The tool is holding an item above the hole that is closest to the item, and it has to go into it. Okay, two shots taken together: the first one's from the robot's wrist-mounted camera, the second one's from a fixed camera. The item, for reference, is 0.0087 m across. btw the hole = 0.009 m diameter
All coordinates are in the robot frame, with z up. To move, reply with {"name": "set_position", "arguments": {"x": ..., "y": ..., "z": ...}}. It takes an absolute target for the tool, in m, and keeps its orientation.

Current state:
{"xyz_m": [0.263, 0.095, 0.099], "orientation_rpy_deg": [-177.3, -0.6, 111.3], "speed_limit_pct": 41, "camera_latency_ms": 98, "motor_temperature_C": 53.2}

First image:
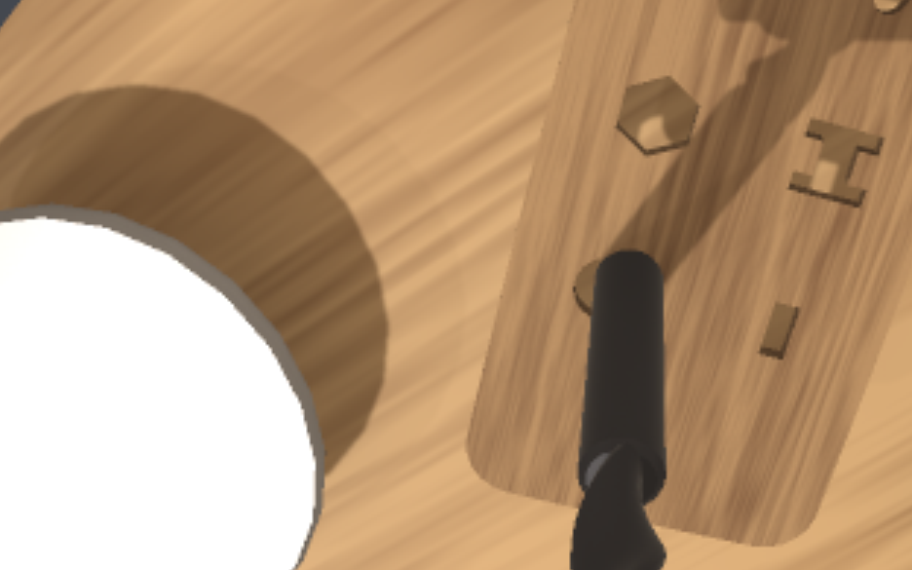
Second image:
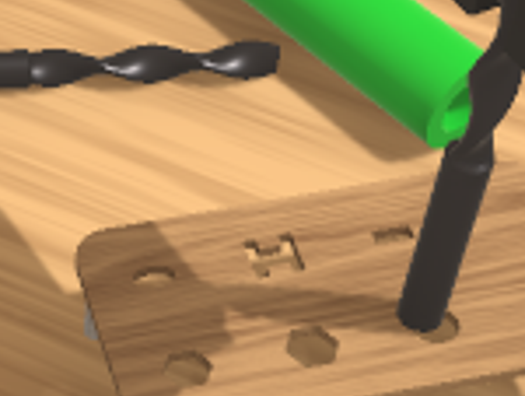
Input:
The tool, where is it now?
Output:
[0.263, 0.095, 0.099]

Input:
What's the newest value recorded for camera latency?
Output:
98 ms

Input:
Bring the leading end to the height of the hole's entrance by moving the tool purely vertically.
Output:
{"name": "set_position", "arguments": {"x": 0.263, "y": 0.095, "z": 0.099}}

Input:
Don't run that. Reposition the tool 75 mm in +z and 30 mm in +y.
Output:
{"name": "set_position", "arguments": {"x": 0.263, "y": 0.125, "z": 0.174}}
